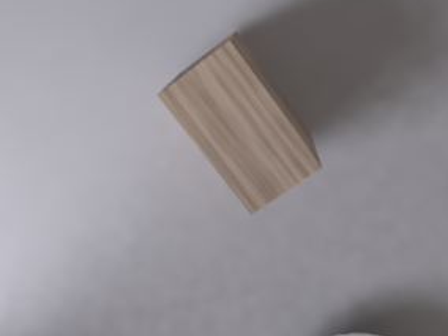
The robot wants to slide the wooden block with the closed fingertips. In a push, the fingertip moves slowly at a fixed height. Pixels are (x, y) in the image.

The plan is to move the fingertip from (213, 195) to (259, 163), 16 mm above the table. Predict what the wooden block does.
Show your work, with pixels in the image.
In the image, it goes mostly right.
The center of mass is at (243, 116). Projected to the push's height, it's at (244, 110).
The push's line passes below the center of mass.
Pushing right, below the center of mass, turns it counterclockwise.
Answer: It slides, and turns counterclockwise by about 30° (seen from above).
